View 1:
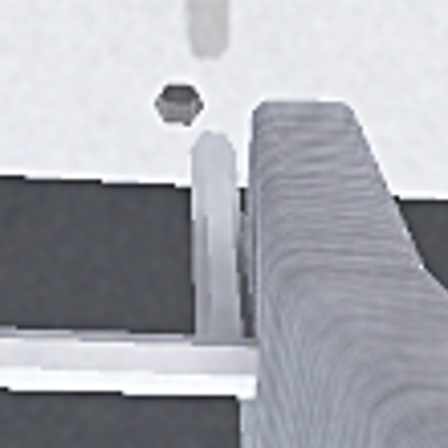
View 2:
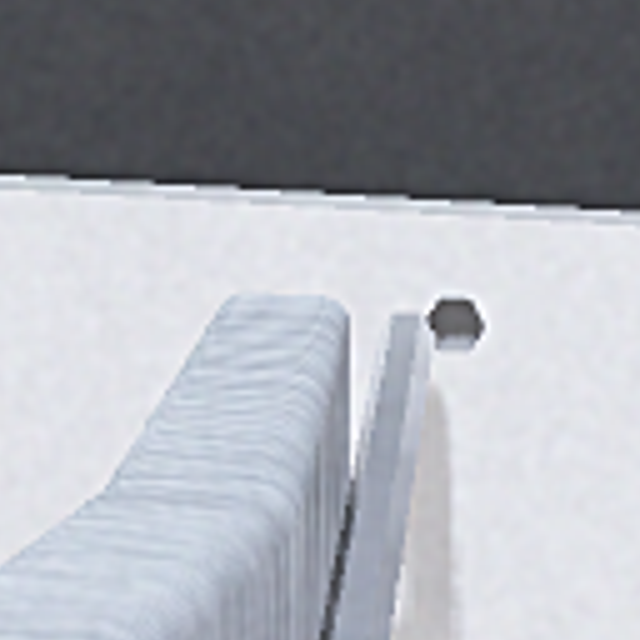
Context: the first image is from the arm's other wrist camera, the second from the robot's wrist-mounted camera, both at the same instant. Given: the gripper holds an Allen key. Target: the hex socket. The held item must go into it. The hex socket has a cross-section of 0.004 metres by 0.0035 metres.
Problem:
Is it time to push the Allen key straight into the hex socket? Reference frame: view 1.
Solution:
No. Swing the Allen key's back end 11° away from the viewer, pivoting on its tip. Move the Allen key 0.3 cm to the left and 0.1 cm toward the viewer. Then push it straight in.
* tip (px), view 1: (212, 149)
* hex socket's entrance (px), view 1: (179, 104)
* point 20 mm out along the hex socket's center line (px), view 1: (178, 224)
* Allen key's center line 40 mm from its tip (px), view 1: (223, 319)
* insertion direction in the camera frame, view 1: [-0.01, -0.53, 0.85]
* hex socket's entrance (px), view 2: (454, 325)
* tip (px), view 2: (407, 334)
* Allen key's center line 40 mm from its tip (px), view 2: (358, 621)
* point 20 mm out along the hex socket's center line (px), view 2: (439, 381)
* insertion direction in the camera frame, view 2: [-0.02, -0.28, 0.96]
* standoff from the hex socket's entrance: 0.7 cm
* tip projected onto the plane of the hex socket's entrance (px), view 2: (413, 316)
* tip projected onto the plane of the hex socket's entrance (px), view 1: (211, 111)

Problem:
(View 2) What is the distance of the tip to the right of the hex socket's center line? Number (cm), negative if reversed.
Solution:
-0.3
